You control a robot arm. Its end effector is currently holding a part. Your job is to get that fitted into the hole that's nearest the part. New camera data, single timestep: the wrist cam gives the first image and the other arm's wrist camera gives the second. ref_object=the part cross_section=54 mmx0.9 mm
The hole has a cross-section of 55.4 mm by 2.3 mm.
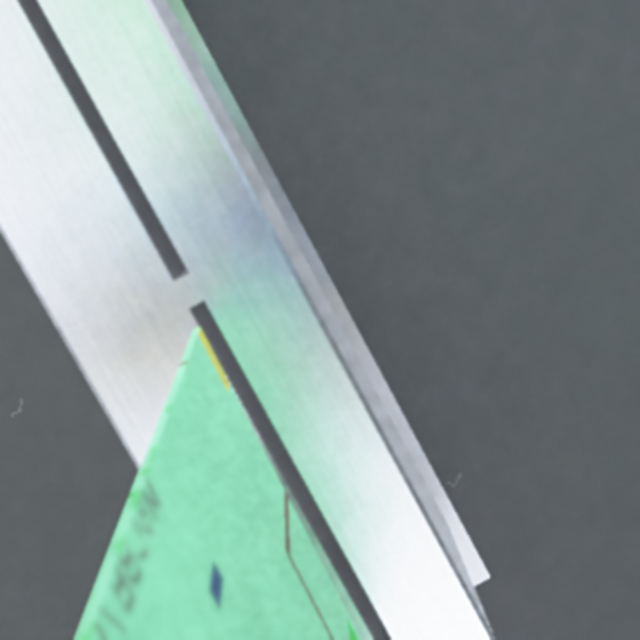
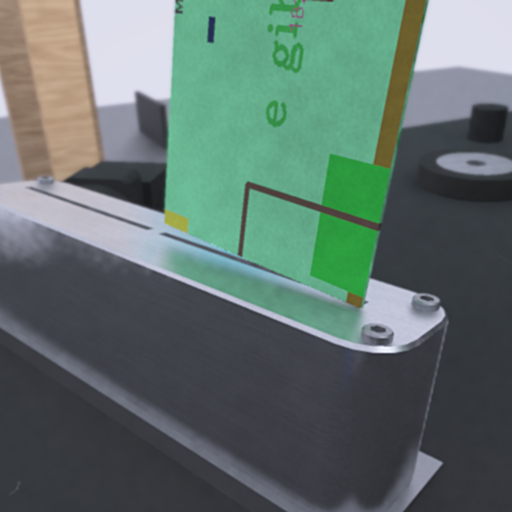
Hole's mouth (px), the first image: [299, 489]
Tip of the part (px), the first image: [292, 511]
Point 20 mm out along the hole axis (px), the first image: [300, 561]
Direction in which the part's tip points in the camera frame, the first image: [-0.11, -0.12, 0.99]
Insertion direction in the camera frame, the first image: [-0.09, -0.07, 0.99]
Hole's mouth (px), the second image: [250, 263]
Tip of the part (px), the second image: [250, 260]
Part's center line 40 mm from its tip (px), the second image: [275, 50]
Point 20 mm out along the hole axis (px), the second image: [257, 168]
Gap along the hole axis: 1.6 mm
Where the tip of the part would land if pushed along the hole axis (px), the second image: [250, 267]
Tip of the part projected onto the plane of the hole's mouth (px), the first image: [292, 506]
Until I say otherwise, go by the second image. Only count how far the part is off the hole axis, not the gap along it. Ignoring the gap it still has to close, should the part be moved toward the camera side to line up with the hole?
No
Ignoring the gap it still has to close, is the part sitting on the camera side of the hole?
Yes
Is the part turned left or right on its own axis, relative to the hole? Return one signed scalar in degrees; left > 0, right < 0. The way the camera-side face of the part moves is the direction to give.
2
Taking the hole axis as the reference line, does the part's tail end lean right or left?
Right
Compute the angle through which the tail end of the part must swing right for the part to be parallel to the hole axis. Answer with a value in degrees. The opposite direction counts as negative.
-2
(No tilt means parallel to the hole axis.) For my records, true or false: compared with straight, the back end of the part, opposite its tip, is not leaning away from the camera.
True
